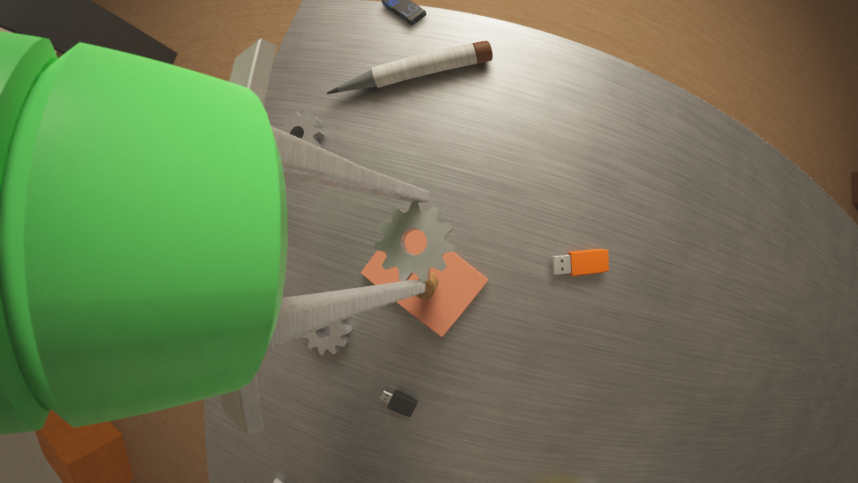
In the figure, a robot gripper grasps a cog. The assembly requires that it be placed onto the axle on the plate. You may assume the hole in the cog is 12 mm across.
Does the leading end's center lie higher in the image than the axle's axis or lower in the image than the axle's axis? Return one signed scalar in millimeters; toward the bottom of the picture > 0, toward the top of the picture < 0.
-25.4

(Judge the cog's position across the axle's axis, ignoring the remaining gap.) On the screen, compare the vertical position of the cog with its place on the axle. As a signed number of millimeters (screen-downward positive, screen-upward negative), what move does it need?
+25.4 mm

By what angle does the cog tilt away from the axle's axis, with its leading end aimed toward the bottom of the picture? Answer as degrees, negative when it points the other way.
2
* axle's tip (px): (423, 289)
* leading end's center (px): (417, 242)
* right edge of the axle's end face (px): (431, 289)
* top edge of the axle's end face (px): (423, 281)
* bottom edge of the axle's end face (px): (423, 297)
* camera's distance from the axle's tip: 17.7 cm
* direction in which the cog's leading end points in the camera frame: [0.10, 0.03, 0.99]
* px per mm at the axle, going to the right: 1.9
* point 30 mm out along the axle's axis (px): (416, 299)
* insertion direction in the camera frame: [0.09, -0.01, 1.00]

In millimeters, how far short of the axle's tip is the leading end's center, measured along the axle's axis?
Hard to tell from nearly end-on: roughly 10 to 29 mm. A look from the side would help.
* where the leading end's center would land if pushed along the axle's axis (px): (421, 242)
